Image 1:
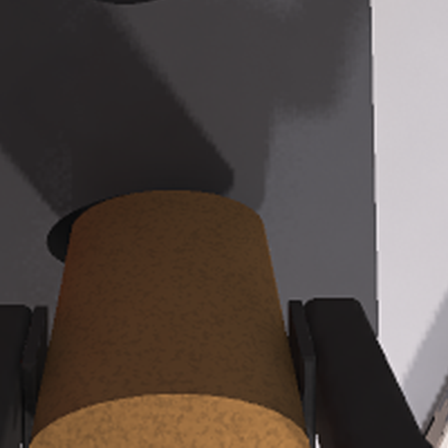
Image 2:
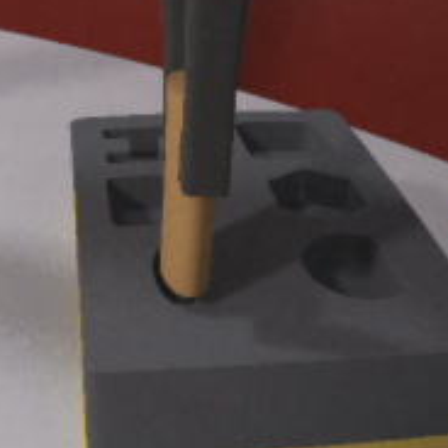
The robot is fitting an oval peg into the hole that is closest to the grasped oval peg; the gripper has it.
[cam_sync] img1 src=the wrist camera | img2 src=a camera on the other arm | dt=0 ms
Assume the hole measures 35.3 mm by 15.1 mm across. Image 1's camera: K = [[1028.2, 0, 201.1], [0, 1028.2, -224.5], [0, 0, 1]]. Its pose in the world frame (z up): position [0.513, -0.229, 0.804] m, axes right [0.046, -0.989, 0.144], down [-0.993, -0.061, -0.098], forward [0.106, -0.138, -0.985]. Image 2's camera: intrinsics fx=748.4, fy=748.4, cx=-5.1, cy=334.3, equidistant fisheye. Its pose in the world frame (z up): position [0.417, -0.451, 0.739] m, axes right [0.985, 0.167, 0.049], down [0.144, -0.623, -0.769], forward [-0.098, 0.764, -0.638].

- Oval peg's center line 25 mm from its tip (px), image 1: [168, 304]
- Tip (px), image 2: [184, 269]
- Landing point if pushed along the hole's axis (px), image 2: [183, 280]
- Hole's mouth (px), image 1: [142, 231]
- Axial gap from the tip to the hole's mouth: 4.0 mm
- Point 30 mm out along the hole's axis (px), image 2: [178, 190]
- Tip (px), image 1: [168, 230]
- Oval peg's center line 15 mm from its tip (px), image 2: [187, 225]
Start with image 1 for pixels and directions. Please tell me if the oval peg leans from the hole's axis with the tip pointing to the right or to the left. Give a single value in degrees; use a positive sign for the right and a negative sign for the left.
6
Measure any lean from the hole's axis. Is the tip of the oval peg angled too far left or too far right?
Too far right
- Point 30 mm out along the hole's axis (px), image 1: [161, 329]
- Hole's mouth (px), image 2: [176, 272]
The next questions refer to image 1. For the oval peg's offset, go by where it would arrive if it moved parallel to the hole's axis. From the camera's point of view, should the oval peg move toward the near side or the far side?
Toward the far side.
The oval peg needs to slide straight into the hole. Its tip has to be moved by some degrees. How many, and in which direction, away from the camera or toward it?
4 degrees, toward the camera.
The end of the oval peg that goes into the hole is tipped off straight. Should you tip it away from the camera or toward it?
toward
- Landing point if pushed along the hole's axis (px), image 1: [165, 219]
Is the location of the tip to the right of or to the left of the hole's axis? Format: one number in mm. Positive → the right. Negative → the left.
4.5
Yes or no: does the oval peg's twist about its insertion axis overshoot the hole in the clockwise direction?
Yes
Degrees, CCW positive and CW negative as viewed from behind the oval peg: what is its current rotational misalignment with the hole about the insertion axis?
-2°
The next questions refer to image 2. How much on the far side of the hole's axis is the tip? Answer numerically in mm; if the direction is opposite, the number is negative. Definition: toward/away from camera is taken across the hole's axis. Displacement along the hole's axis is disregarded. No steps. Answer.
-4.0
